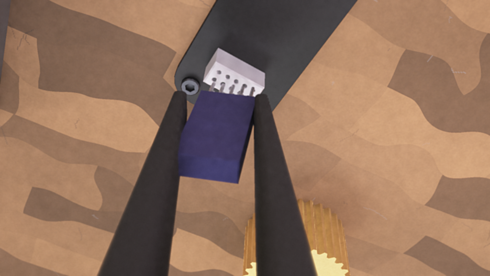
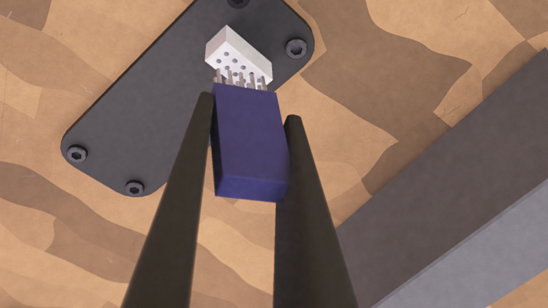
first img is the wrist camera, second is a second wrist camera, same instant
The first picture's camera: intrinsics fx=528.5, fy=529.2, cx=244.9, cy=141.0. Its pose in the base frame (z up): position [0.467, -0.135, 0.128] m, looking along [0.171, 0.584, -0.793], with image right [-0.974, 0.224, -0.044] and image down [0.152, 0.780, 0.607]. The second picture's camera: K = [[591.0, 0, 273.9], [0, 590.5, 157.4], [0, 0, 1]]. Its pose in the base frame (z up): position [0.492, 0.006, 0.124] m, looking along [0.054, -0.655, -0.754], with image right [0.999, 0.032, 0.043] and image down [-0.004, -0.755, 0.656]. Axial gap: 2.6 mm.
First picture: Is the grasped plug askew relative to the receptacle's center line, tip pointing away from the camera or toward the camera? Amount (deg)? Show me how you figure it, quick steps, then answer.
If it were straight, the grasped plug would be seen about 32° from end-on
It's seen about 30° from end-on
Its back end leans 32 - 30 = 2° toward the camera, so its tip points away from the camera
Final answer: Away, 2 degrees
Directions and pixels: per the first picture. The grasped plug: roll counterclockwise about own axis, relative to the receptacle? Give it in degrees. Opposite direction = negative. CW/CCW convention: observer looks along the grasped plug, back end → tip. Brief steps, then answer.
Across its tip, its midline runs from (211, 87) to (254, 93)
Matched to the receptacle, that would run from (214, 79) to (251, 101)
So it's rolled about 28° counterclockwise
Final answer: 28
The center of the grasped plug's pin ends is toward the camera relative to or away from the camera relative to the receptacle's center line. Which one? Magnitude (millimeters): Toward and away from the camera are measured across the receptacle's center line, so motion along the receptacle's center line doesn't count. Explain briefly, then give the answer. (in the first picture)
The first picture: tip at (233, 90), receptacle at (233, 85)
The second picture: tip at (239, 78), receptacle at (239, 71)
Let g be the gap along the axis, d the offset away from the first picture's camera, and s the offset to the right in the first picture
s ≈ 0.0 mm
In the first picture it looks 1.3 mm out along the axis: 0.52 g + 0.85 d = 1.3
In the second picture it looks 1.4 mm out along the axis: 0.54 g - 0.8 d - 0.27 s = 1.4
Solving: g = 2.5 mm, d = 0.0 mm
Final answer: 0.0 mm
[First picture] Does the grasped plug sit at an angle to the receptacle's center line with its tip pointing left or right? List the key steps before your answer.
Tip at (233, 90)
30 mm back along its center line: (209, 158)
If it were straight, that would be at (224, 165)
The difference has a component of 15.5 px left
At about 4.74 px/mm, that's 15.5 / 4.74 = 3.3 mm
Its back end leans asin(3.3 / 30) = 6° that way, so its tip points right
Final answer: Right
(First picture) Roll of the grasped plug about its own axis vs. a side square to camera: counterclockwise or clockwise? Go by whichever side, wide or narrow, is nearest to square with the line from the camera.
Counterclockwise
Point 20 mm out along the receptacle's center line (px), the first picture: (228, 130)
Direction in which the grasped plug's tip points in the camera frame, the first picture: [0.15, -0.56, 0.82]
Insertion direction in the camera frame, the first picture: [0.04, -0.61, 0.79]
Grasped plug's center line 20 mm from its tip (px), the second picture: (247, 139)
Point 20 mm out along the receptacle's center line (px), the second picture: (239, 125)
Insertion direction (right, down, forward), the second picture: [-0.04, -0.66, 0.75]
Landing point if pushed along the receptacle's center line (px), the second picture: (239, 71)
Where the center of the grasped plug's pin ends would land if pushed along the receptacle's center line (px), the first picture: (233, 85)
